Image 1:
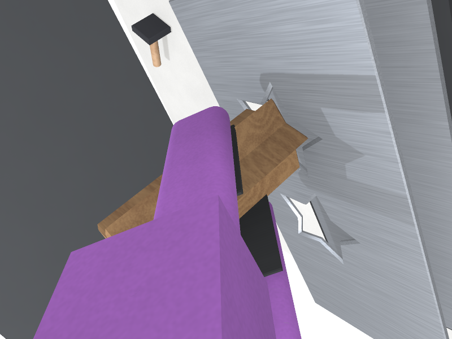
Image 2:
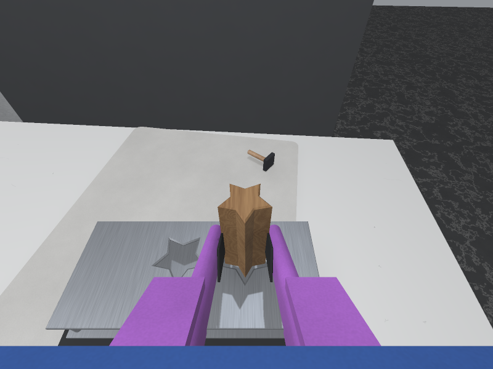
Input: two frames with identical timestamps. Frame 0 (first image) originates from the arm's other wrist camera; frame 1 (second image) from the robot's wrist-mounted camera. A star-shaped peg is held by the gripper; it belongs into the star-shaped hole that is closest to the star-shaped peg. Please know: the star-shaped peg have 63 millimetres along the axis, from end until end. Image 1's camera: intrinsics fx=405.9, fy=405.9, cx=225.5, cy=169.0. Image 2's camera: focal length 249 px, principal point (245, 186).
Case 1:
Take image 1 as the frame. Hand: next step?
It's lined up and straight, so slide it straight in.
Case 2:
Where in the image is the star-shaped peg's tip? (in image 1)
(278, 131)
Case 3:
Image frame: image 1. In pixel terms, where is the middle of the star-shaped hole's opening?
(278, 131)
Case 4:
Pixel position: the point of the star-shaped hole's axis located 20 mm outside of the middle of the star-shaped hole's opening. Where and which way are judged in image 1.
(235, 166)
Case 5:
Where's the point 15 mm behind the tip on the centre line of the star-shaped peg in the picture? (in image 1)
(247, 157)
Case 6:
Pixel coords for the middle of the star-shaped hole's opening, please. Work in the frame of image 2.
(244, 257)
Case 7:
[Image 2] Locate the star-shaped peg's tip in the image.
(245, 258)
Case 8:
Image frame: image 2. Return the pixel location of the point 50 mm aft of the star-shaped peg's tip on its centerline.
(245, 214)
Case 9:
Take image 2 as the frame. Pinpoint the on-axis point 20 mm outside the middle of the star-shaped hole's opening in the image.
(244, 242)
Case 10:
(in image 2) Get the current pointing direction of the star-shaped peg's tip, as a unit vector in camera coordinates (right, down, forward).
[0.00, 0.68, 0.73]
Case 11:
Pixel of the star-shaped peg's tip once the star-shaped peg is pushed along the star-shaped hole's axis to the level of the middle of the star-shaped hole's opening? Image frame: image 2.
(245, 258)
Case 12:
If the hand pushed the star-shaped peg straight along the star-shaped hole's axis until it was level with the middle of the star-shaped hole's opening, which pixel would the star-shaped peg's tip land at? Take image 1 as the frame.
(279, 131)
